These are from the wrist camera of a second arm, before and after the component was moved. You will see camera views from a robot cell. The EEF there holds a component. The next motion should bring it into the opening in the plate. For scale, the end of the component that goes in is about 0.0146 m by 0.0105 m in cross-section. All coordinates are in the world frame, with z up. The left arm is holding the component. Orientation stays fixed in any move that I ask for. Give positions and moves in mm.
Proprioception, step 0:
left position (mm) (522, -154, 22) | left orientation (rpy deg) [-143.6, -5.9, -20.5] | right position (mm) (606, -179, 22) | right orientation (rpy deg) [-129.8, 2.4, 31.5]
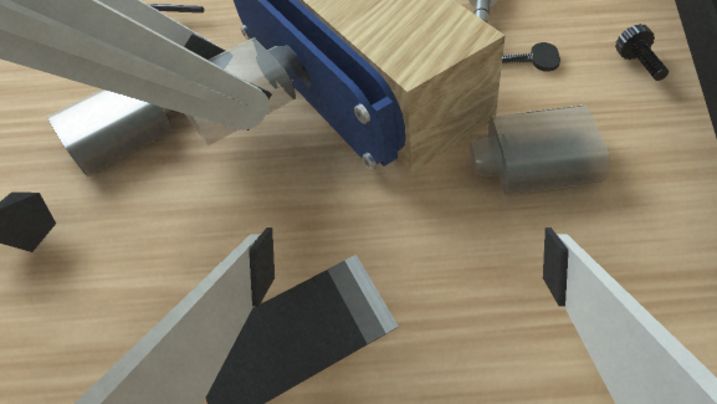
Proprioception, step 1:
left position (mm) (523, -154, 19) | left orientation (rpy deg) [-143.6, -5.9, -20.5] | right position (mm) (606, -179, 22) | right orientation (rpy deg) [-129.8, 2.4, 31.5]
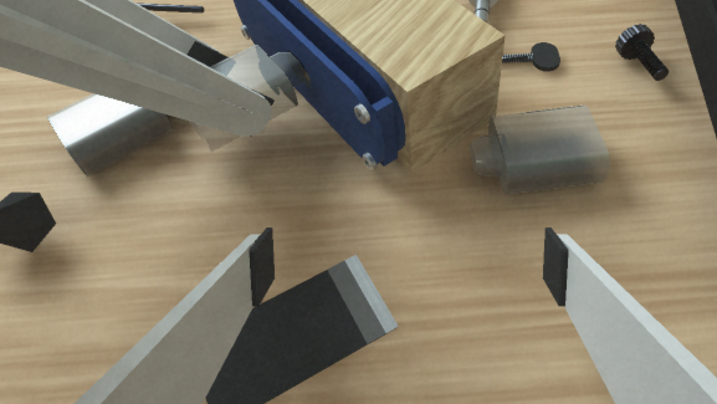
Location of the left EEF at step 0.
(522, -154, 22)
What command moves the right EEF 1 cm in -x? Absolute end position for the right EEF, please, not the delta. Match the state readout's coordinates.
(596, -179, 22)
